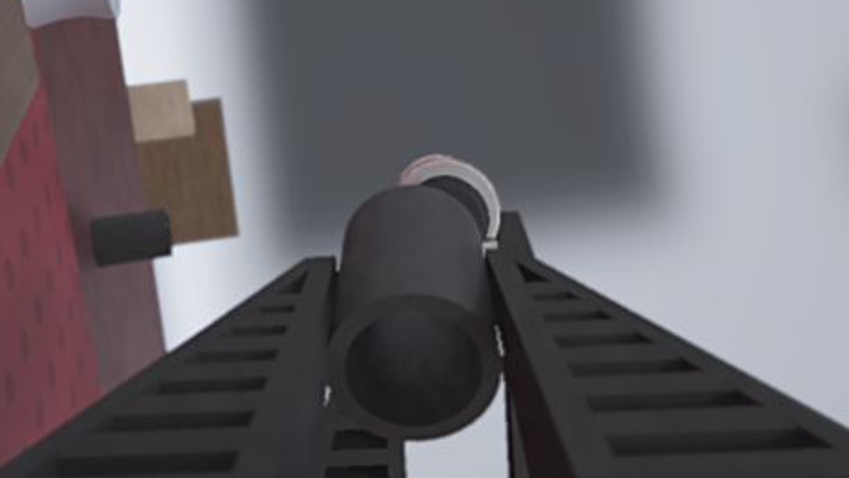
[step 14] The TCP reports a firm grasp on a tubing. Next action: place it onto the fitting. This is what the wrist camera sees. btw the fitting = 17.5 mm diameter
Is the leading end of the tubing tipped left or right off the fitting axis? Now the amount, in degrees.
0 deg

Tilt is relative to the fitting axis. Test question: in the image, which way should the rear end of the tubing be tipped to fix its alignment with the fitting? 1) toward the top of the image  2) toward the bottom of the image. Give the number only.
1

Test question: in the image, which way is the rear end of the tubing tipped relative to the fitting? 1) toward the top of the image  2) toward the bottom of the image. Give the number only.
2

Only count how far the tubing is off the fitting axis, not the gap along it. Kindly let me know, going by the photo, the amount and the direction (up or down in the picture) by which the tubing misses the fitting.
Down, 1.5 mm

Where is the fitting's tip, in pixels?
(448, 221)

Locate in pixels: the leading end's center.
(412, 247)

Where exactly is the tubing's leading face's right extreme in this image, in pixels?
(481, 247)

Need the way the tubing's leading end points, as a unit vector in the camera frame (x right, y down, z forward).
[0.04, -0.36, 0.93]

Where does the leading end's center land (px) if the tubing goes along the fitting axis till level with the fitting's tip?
(412, 229)
